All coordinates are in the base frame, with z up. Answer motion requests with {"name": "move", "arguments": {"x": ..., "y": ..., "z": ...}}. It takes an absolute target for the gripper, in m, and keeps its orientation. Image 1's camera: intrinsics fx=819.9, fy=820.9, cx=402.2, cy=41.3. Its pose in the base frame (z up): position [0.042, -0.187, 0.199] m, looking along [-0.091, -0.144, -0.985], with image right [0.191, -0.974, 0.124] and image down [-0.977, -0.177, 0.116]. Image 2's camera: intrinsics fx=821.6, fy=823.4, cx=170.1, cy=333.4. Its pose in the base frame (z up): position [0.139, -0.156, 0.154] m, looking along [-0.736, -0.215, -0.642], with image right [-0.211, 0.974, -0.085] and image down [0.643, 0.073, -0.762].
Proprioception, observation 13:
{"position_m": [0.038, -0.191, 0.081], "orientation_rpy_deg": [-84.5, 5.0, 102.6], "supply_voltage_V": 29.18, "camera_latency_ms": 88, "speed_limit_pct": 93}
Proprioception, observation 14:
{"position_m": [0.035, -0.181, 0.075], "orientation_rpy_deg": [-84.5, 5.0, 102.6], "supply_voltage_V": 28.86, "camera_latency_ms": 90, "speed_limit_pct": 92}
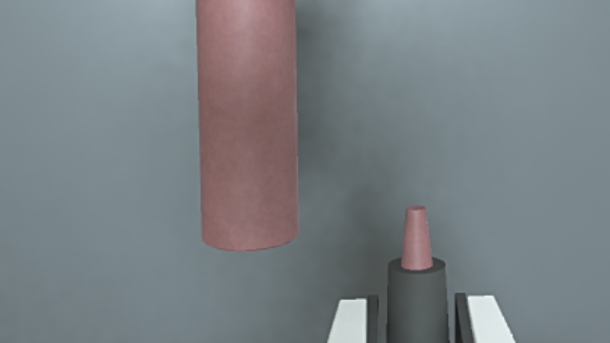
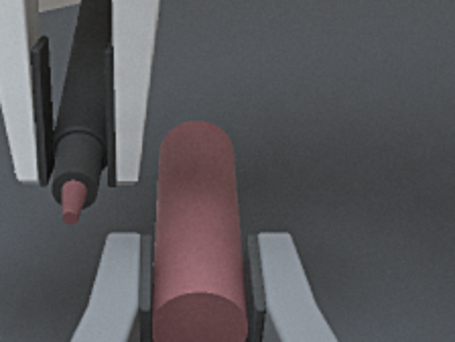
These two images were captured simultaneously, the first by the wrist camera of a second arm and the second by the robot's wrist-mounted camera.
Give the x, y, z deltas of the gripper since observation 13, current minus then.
[-0.003, 0.010, -0.006]

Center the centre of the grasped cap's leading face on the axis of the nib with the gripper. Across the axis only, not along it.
{"name": "move", "arguments": {"x": 0.040, "y": -0.208, "z": 0.062}}

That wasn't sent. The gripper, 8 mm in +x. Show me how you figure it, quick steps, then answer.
Now at [0.035, -0.181, 0.075]
Move by [0.008, 0.000, 0.000]
x: 0.035 + 0.008 = 0.043
y: -0.181 + 0.000 = -0.181
z: 0.075 + 0.000 = 0.075
=> {"name": "move", "arguments": {"x": 0.043, "y": -0.181, "z": 0.075}}
